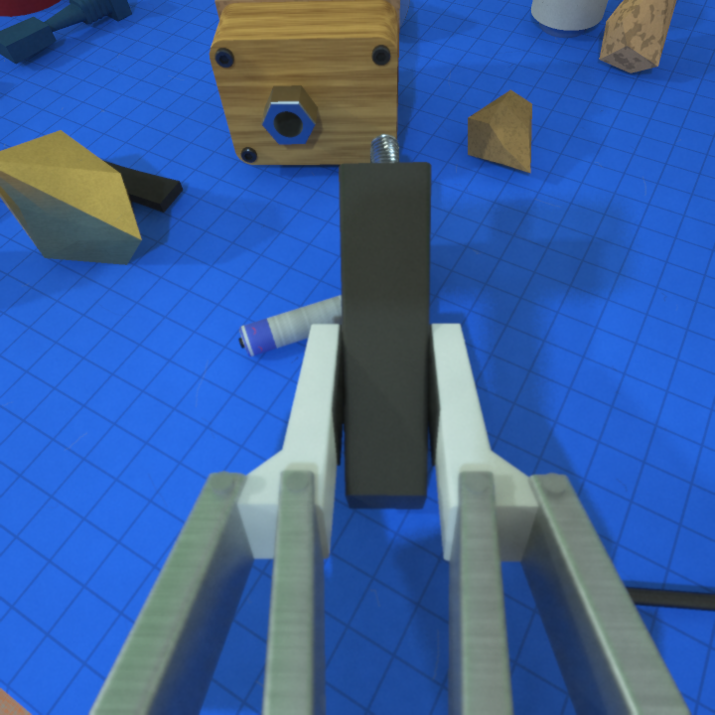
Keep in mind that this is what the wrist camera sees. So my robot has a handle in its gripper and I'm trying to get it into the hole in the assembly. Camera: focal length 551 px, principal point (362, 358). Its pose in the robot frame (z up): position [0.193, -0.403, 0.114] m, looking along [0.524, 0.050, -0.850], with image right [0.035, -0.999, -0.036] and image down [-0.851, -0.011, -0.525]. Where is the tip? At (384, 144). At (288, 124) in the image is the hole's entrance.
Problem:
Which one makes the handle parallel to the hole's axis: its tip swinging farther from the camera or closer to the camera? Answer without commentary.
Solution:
farther

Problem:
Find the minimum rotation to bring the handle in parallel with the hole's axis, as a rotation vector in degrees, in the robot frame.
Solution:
[0, 7, -1]

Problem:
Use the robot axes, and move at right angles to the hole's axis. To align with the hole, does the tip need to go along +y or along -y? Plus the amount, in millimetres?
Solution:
+y, 35 mm

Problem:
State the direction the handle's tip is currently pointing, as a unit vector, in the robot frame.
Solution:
[0.99, 0.02, 0.13]

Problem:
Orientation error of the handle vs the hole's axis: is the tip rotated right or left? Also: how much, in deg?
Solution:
left, 2.1 deg

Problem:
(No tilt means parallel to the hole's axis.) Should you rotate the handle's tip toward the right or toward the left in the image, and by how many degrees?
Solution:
Toward the right, 2.1°

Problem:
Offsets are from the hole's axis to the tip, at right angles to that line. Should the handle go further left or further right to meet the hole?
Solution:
left

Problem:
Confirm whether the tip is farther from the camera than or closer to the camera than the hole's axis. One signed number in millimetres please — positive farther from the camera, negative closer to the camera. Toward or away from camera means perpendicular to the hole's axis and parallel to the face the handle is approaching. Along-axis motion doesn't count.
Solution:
-6

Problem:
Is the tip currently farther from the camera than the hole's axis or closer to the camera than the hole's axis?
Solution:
closer

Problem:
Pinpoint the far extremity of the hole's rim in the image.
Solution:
(288, 137)

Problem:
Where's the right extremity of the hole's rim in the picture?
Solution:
(302, 126)

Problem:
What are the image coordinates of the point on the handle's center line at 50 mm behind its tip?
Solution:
(385, 266)

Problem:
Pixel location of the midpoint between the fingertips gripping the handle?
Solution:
(385, 353)

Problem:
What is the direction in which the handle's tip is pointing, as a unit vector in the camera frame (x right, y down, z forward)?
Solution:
[0.01, -0.91, 0.41]

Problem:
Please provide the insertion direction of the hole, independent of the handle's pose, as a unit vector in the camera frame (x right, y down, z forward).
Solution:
[0.04, -0.85, 0.52]

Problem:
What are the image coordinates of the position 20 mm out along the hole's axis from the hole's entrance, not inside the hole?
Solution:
(282, 161)

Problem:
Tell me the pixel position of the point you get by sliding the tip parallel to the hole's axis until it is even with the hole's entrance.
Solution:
(385, 123)

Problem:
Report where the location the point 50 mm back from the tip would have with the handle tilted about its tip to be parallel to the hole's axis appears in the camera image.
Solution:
(382, 253)
